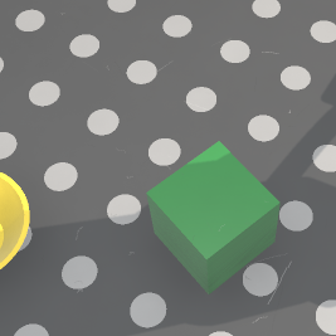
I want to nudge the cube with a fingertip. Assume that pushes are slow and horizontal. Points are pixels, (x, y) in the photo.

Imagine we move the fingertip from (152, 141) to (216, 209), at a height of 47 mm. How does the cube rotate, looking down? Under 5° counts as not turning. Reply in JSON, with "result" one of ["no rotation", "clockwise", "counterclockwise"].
{"result": "no rotation"}
